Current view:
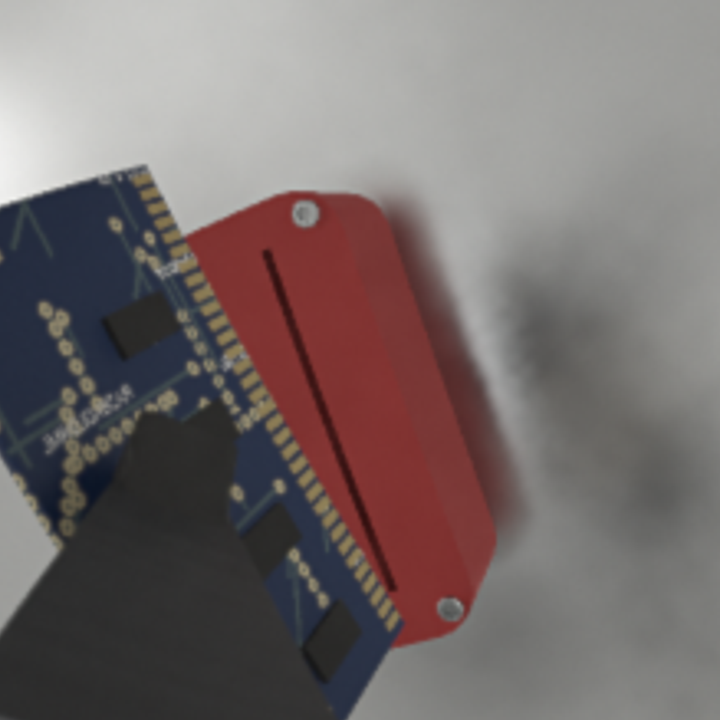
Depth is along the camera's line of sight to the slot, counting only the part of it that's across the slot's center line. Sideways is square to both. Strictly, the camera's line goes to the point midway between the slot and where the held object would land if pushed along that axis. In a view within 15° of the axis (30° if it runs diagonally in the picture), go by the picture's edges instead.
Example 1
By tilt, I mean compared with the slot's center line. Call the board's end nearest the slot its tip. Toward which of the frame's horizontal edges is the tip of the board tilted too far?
Toward the top edge
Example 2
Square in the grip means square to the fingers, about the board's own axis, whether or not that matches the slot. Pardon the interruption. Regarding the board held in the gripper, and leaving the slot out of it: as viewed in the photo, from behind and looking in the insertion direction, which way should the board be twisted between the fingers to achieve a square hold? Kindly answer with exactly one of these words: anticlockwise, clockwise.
anticlockwise
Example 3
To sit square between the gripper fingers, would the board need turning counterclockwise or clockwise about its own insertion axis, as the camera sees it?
Counterclockwise
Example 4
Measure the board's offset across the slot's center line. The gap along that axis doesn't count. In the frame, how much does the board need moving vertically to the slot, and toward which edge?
7.3 mm, toward the bottom edge
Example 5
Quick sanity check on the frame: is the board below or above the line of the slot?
Above
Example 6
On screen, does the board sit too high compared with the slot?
Yes
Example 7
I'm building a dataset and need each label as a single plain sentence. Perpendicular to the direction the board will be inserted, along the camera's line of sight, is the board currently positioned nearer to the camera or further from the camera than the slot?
It is positioned nearer to the camera.
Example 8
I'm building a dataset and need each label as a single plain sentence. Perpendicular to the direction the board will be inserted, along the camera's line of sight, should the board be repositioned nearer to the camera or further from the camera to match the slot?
It should be repositioned further from the camera.
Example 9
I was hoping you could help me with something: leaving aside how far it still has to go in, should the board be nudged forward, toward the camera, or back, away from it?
back
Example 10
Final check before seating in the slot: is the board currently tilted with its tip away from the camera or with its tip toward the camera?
It is tilted with its tip 11° toward the camera.
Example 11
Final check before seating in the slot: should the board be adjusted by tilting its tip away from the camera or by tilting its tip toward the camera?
It should be adjusted by tilting its tip 11° away from the camera.
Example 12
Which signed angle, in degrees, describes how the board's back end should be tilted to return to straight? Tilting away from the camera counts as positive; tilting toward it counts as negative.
-11°
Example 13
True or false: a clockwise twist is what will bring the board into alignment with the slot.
True
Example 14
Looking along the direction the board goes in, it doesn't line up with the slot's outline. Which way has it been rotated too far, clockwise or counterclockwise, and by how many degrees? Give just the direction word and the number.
counterclockwise 7
